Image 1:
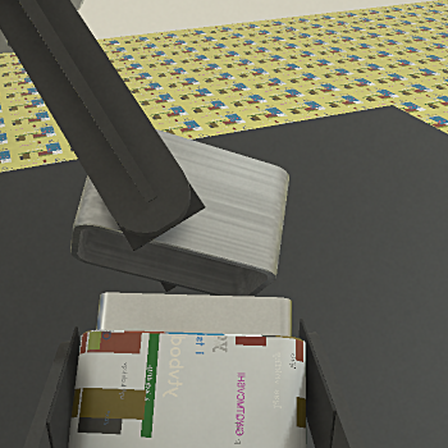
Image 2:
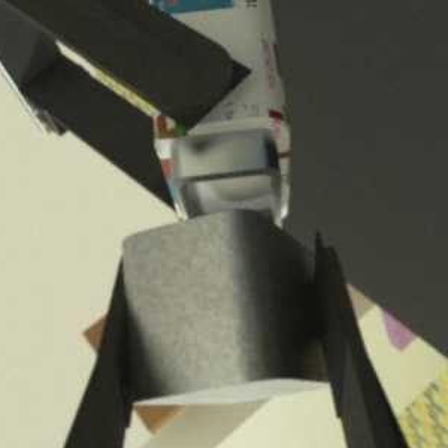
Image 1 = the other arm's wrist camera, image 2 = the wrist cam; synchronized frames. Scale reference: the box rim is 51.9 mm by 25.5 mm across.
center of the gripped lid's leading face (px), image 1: (170, 266)
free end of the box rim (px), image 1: (197, 308)
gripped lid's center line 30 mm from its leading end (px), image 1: (188, 178)
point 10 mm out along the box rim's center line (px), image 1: (199, 275)
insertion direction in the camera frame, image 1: [-0.05, 0.94, -0.33]
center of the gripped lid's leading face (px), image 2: (230, 251)
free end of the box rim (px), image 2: (232, 220)
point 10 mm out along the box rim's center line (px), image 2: (236, 255)
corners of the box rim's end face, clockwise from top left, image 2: (168, 178), (281, 166), (281, 251), (196, 261)
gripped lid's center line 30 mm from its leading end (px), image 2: (247, 379)
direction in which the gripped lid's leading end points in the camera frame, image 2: [-0.14, -0.92, 0.36]
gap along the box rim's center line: 12 mm
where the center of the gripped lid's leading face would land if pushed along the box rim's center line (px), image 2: (226, 206)
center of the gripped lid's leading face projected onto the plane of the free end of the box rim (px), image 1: (167, 306)
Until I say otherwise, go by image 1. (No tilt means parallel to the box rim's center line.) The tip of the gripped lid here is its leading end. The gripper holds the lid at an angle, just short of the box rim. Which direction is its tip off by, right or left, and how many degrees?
Left, 6.8 degrees
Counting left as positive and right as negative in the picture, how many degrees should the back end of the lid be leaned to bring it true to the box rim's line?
6.8°
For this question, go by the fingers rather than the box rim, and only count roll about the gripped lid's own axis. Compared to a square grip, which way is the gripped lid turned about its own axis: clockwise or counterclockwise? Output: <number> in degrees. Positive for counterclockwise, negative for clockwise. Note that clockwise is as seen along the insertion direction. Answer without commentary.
21.9
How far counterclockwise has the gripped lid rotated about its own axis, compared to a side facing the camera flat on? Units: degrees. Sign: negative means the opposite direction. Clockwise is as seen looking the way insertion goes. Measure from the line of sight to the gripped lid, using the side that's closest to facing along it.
7.7
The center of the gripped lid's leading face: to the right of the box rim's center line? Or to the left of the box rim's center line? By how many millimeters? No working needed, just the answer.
left, 9 mm
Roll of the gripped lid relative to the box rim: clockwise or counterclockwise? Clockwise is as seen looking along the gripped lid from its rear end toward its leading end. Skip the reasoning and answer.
counterclockwise
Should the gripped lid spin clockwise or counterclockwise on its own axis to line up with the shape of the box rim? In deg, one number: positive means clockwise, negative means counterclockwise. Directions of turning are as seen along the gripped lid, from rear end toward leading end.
18.7
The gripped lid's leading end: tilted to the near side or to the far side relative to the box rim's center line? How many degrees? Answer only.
near side, 1.0°
